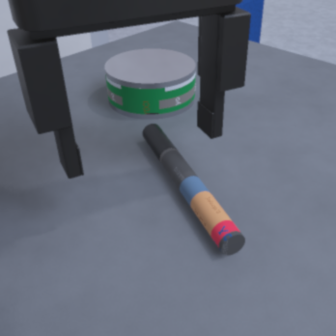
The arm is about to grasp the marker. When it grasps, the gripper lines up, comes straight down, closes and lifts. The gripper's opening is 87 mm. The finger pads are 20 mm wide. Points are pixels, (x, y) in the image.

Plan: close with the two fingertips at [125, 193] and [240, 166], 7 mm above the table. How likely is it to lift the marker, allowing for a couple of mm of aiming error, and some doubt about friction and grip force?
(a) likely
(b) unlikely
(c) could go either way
a
